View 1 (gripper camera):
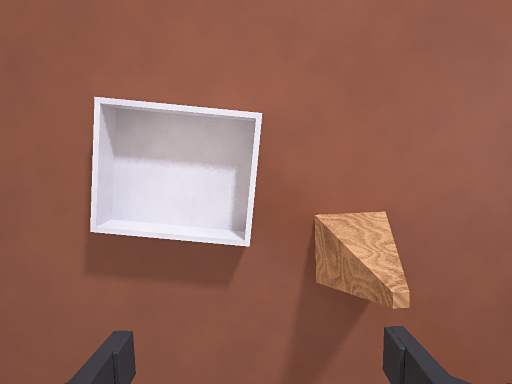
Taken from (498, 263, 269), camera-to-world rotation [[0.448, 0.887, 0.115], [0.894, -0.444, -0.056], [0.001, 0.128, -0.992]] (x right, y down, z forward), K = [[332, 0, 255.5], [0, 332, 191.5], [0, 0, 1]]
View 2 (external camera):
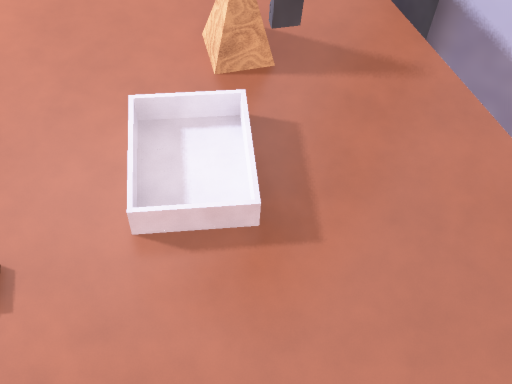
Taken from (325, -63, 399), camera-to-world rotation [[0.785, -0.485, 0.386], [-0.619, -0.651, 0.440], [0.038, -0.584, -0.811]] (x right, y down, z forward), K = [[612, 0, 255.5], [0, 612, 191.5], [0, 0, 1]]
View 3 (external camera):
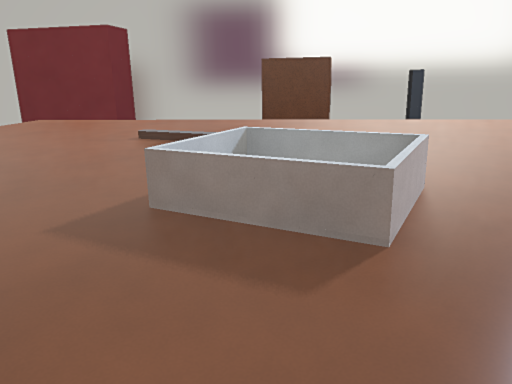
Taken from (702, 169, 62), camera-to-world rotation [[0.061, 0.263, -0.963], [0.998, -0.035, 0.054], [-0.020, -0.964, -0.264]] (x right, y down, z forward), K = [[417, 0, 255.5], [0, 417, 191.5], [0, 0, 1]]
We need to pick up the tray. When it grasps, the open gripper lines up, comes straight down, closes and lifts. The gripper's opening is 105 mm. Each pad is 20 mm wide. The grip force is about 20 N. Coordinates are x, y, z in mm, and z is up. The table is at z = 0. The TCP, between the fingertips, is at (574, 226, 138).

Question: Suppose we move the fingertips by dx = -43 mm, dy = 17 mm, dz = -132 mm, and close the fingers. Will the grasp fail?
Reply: No

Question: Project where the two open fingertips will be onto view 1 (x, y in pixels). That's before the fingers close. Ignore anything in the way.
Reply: (186, 199) and (317, 196)

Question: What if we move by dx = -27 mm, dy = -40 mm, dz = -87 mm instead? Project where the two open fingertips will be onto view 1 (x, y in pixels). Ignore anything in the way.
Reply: (109, 266) and (264, 264)

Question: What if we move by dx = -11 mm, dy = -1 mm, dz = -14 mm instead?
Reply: (132, 315) and (359, 311)

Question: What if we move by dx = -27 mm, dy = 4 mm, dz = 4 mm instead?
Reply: (106, 298) and (368, 294)

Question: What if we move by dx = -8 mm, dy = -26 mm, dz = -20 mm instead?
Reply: (94, 335) and (311, 331)

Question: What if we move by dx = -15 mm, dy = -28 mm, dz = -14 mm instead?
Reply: (76, 333) and (302, 329)

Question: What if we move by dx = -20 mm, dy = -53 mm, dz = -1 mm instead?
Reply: (3, 364) and (249, 360)

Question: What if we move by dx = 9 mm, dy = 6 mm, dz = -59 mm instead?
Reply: (186, 300) and (360, 297)

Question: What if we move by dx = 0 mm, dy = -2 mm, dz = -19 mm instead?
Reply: (144, 330) and (364, 327)
